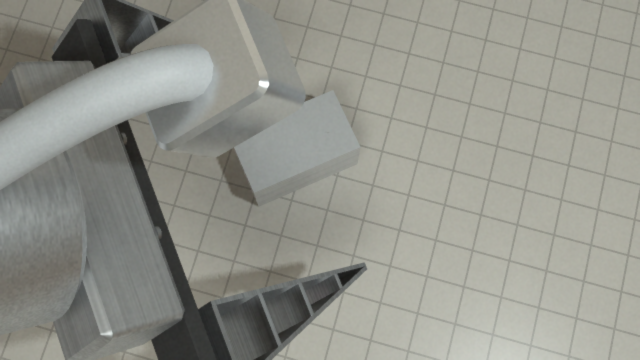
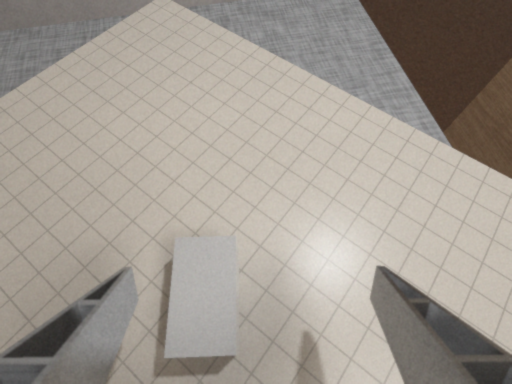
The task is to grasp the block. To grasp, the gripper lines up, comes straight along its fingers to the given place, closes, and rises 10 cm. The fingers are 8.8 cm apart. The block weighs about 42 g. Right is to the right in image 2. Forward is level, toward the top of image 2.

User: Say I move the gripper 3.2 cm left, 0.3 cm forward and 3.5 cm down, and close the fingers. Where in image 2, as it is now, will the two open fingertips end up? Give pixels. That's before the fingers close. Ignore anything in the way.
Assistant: [97, 290] and [279, 289]

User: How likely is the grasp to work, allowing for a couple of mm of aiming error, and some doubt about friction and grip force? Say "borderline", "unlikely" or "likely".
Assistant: likely

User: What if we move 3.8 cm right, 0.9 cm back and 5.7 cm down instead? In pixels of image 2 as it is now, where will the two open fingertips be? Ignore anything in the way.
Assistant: [243, 319] and [408, 318]

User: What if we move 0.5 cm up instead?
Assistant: [130, 281] and [377, 280]

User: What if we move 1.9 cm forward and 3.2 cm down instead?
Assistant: [166, 255] and [342, 254]

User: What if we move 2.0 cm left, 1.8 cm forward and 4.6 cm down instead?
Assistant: [135, 263] and [299, 263]

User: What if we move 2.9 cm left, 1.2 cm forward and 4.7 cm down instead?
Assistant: [117, 275] and [283, 275]

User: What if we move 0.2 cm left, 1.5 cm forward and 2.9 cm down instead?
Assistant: [159, 261] and [341, 261]
